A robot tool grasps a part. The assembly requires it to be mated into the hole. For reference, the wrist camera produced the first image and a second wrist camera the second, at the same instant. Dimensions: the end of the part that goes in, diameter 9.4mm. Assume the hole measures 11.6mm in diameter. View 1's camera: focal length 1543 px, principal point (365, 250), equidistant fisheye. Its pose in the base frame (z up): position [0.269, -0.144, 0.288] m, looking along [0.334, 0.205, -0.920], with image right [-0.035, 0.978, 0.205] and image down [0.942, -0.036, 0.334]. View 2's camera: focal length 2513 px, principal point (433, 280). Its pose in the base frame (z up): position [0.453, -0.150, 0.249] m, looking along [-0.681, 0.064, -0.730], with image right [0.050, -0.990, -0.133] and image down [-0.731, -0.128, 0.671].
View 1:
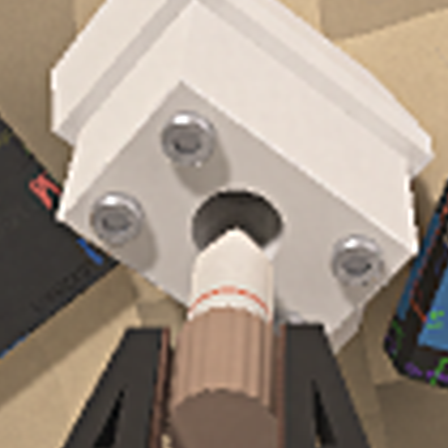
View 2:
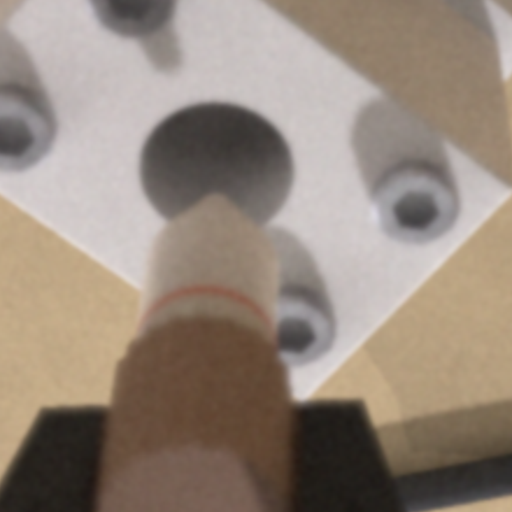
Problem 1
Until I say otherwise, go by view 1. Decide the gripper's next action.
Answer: Move the part 1.1 mm to the far side. Then slide it straight in.
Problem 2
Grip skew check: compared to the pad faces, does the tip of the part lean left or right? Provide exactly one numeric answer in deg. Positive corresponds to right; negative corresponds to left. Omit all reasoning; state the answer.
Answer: 0
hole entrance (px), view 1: (237, 230)
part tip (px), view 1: (235, 237)
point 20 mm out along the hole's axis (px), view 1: (231, 320)
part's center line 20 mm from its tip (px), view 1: (229, 330)
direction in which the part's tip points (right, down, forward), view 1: [-0.04, -0.52, 0.85]
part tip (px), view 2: (216, 208)
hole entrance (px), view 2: (216, 170)
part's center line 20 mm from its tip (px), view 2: (205, 356)
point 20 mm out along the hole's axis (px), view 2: (205, 313)
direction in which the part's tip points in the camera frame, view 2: [-0.04, -0.52, 0.85]
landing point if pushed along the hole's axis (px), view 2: (217, 184)
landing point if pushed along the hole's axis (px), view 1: (236, 222)
